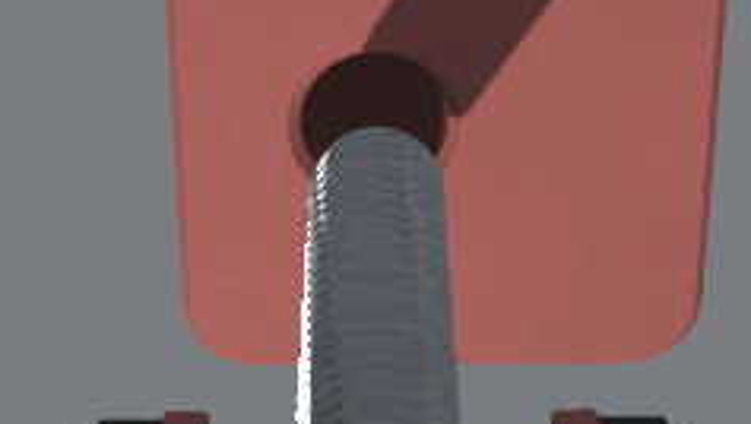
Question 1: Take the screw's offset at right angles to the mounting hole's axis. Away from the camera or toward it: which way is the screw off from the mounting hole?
away

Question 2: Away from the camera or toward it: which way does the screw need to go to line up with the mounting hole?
toward

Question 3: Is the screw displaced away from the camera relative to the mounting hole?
Yes
